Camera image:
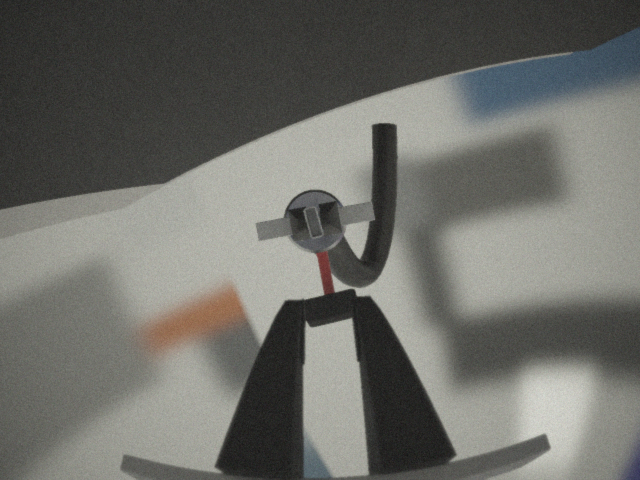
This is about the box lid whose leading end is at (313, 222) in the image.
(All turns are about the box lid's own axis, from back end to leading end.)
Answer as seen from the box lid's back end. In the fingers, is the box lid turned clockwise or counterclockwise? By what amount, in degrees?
clockwise, 4.9°

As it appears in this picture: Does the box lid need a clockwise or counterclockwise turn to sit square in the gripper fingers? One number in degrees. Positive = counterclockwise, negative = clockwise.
-4.9

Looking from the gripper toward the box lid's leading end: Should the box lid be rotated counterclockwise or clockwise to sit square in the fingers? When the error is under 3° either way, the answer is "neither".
counterclockwise
